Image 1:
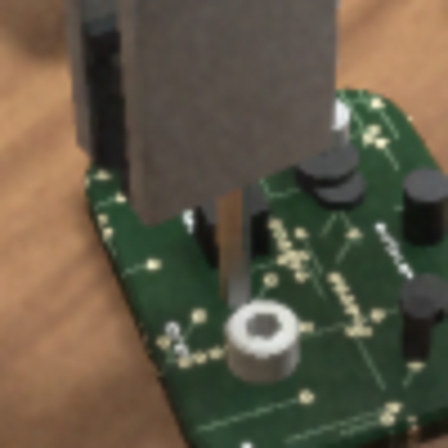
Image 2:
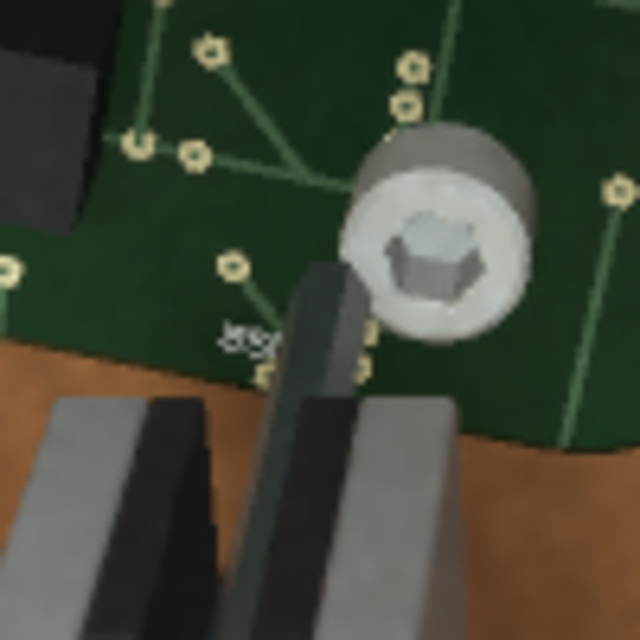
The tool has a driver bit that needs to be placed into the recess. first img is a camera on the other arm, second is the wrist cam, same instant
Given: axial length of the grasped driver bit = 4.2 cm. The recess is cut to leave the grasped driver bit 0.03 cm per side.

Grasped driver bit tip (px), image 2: [332, 293]
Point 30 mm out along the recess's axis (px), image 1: [262, 91]
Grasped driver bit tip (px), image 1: [235, 297]
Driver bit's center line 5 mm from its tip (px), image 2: [318, 354]
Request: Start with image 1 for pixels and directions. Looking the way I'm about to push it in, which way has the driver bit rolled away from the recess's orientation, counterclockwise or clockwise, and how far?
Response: Counterclockwise, 13°.
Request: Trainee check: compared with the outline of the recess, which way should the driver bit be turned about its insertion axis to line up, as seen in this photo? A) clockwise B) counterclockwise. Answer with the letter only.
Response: A
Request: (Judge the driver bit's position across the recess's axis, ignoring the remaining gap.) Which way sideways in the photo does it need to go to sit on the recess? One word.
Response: right
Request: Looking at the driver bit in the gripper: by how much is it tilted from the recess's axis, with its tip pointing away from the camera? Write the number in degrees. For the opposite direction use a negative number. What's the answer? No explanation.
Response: 0
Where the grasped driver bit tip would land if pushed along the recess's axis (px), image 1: [235, 305]
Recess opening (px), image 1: [262, 325]
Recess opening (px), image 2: [434, 261]
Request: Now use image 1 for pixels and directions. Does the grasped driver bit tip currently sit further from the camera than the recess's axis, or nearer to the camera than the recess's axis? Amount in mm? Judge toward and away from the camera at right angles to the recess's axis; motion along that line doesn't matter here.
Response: Further, 3 mm
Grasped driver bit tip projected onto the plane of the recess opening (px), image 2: [335, 280]
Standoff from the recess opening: 1 mm
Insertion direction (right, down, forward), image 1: [-0.09, 0.75, 0.66]
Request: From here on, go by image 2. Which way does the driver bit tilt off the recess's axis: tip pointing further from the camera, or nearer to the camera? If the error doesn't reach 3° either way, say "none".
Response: none
